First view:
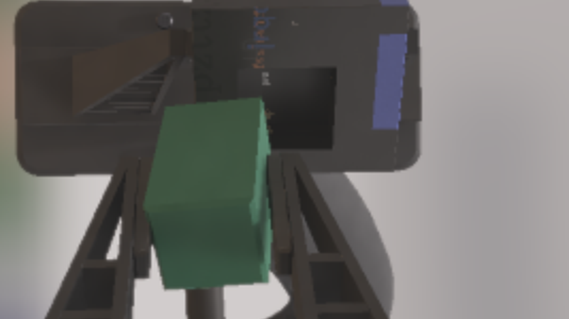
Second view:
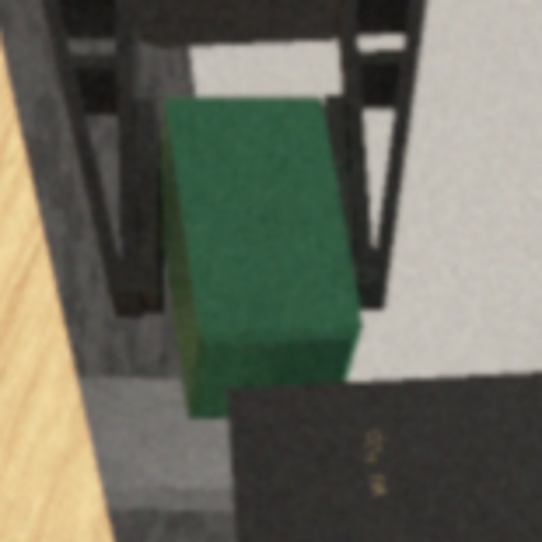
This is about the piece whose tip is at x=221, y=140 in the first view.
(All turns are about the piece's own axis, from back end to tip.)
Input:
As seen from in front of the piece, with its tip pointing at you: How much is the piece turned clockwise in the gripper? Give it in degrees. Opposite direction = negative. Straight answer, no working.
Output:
8
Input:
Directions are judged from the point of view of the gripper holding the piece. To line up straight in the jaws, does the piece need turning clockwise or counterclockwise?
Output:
clockwise
